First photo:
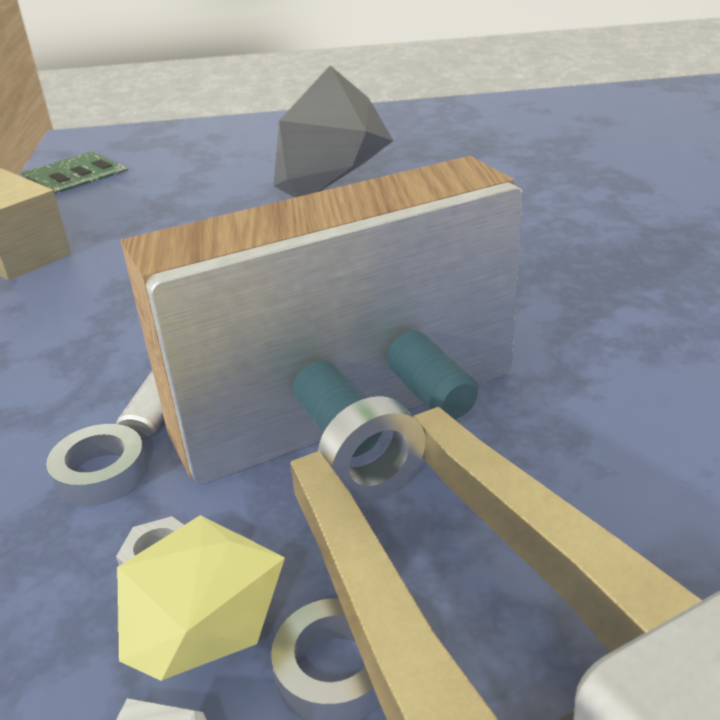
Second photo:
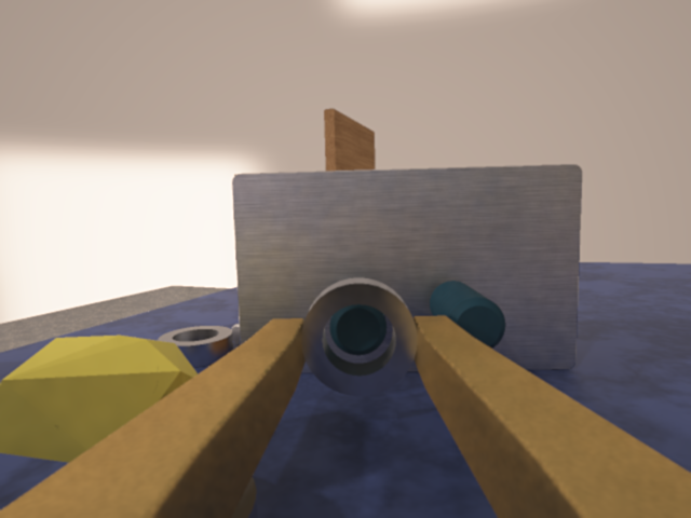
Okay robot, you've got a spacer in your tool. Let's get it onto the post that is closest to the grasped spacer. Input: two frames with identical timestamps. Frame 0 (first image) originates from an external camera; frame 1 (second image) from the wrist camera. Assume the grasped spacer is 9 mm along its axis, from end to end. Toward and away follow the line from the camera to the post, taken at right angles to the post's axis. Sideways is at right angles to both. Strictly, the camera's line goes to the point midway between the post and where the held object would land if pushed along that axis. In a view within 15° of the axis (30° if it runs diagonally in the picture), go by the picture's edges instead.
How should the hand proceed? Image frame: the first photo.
It's lined up and straight, so push it straight on.

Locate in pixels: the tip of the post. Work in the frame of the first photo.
(361, 437)

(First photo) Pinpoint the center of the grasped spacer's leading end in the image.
(364, 440)

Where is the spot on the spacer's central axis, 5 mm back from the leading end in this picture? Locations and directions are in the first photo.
(372, 450)

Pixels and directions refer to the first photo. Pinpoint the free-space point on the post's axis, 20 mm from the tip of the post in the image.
(394, 478)

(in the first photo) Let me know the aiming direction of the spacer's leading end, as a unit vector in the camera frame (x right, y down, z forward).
[-0.47, -0.49, 0.74]

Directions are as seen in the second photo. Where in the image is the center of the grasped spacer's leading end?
(358, 330)

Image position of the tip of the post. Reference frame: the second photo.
(358, 329)

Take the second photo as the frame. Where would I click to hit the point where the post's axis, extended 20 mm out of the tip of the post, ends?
(358, 353)

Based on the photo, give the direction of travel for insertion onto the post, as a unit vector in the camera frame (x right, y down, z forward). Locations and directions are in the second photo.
[0.03, -0.11, 0.99]

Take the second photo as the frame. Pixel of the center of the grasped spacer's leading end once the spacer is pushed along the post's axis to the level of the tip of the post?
(358, 328)

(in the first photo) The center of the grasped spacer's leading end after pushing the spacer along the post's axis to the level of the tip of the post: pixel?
(362, 437)

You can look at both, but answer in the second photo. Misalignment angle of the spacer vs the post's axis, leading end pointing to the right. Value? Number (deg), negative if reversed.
0
